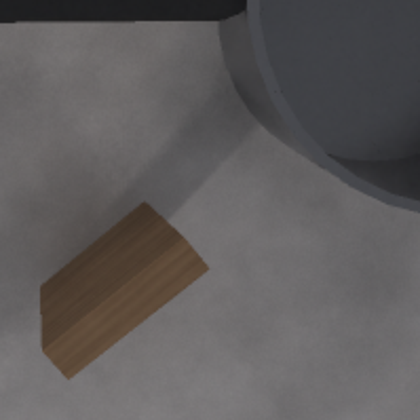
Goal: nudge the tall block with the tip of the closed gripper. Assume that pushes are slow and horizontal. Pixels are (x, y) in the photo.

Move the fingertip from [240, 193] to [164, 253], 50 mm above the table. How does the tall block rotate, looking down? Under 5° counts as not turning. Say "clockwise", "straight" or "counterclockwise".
straight
